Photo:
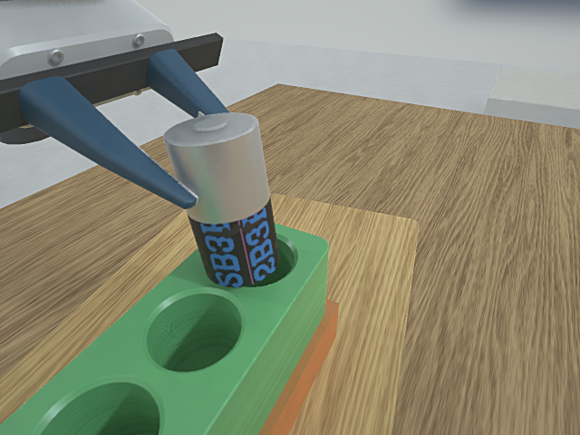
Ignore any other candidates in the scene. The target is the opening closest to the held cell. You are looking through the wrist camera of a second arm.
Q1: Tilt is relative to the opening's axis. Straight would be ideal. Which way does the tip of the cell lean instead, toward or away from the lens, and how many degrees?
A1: Toward the lens, 3.5°

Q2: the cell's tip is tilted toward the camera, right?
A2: yes

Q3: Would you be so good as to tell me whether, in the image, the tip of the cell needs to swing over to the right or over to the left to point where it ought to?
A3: It needs to swing 4.5° over to the left.

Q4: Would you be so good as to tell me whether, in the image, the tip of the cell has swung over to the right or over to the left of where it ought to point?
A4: It has swung 4.5° over to the right.

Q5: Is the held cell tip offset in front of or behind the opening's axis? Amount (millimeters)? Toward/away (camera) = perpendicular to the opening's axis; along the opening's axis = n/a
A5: 5.5 mm in front

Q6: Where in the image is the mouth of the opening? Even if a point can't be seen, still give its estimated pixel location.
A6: (256, 256)

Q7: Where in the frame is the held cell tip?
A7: (242, 261)

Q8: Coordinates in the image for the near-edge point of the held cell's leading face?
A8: (245, 287)

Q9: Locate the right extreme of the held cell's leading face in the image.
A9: (279, 254)

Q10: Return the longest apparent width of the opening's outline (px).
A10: 76

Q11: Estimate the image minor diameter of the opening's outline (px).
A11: 51

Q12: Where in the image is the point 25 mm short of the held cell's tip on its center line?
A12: (231, 213)

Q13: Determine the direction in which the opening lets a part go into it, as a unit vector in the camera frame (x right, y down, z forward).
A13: [0.02, 0.81, 0.59]

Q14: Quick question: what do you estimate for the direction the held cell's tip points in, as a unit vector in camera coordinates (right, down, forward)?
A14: [0.10, 0.83, 0.55]

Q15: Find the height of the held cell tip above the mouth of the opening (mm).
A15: 2.8

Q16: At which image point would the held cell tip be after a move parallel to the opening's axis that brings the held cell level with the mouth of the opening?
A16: (243, 266)

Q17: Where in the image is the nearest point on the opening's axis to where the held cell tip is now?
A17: (255, 251)
